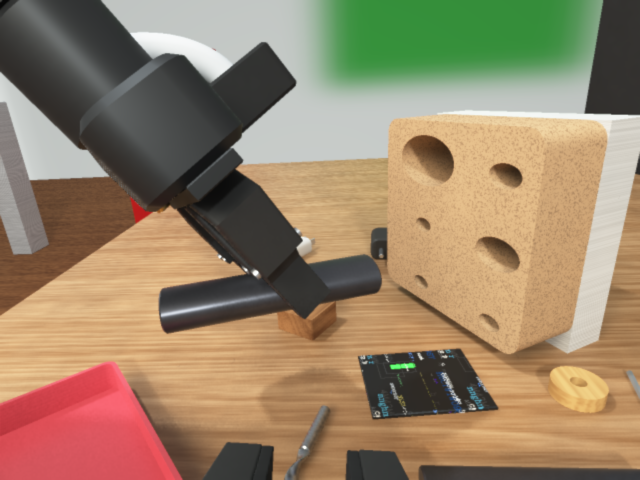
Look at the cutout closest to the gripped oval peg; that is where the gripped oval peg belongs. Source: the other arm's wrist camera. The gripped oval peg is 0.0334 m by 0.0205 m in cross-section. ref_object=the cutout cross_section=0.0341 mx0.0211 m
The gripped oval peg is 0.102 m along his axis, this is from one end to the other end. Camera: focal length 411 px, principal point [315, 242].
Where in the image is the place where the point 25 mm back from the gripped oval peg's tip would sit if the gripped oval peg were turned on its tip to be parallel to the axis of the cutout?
[326, 284]
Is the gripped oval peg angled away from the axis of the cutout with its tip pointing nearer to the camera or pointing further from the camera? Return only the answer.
nearer
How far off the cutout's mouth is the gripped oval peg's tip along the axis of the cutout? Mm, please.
90.8 mm
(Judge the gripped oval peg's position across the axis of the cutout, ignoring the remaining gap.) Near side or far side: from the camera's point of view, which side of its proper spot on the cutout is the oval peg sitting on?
Near side
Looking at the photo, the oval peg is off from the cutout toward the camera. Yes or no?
Yes
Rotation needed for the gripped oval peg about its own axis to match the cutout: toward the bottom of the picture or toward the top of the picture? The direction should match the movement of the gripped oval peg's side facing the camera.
down
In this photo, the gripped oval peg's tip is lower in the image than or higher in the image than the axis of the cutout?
higher
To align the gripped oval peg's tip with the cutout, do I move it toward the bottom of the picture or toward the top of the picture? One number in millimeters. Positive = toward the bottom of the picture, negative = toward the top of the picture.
7.7
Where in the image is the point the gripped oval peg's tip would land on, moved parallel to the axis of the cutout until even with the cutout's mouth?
[498, 240]
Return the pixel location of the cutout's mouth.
[496, 254]
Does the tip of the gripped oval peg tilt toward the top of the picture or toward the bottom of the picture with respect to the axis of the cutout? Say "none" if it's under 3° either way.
down
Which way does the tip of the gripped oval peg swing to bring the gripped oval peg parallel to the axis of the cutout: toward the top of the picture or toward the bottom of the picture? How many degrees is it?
4° up
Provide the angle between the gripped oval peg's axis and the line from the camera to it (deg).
70
